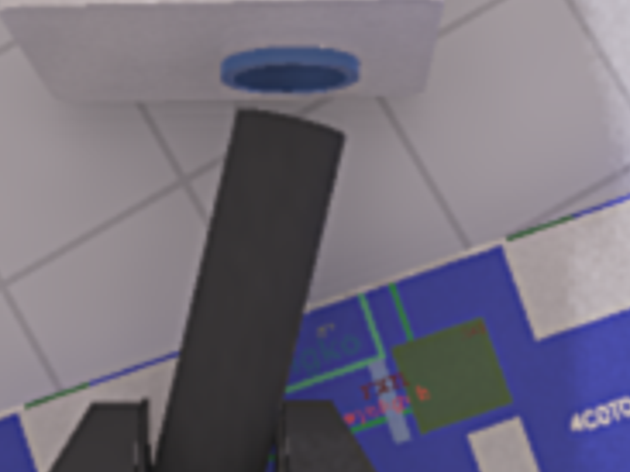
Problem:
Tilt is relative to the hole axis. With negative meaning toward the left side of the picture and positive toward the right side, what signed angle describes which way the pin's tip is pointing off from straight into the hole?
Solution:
+13.9°
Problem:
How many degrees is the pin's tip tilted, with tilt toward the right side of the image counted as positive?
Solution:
13.9°
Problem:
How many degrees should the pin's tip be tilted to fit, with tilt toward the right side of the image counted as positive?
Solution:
-13.9°
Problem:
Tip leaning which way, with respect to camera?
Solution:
Toward the camera.
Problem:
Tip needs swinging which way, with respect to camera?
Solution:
Away from the camera.
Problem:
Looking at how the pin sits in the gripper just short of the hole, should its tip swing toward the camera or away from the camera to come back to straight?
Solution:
Its tip should swing 5.3° away from the camera.
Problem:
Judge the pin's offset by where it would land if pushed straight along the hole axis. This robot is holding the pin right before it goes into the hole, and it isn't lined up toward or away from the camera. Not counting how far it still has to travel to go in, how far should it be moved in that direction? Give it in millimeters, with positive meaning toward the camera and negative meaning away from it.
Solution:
-2.9 mm
